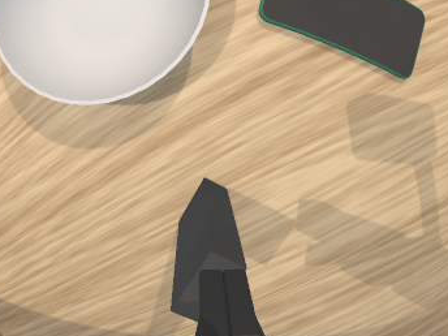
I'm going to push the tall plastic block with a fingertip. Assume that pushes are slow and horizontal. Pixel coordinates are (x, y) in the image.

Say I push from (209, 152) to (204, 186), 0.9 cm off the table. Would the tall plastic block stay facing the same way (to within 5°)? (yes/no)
yes
